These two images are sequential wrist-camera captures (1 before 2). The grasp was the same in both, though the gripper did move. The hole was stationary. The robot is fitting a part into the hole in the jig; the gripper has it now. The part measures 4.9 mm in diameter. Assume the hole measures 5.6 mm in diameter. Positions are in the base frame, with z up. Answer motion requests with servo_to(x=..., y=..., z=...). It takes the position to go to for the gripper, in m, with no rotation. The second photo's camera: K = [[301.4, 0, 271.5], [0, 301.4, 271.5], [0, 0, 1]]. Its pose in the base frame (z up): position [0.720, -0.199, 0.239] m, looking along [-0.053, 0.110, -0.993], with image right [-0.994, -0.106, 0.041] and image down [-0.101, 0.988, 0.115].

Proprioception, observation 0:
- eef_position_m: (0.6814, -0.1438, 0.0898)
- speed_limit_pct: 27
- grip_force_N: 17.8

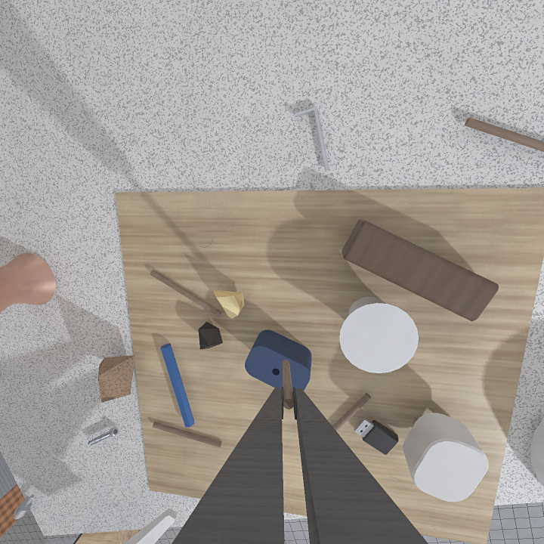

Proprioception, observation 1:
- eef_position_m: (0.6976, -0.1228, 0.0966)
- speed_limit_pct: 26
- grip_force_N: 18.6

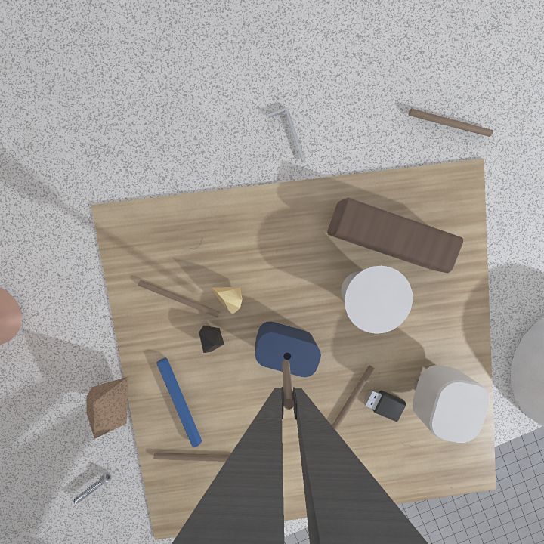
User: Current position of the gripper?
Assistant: (0.6976, -0.1228, 0.0966)
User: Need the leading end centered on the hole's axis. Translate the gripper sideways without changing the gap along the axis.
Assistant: servo_to(x=0.6952, y=-0.1221, z=0.0966)
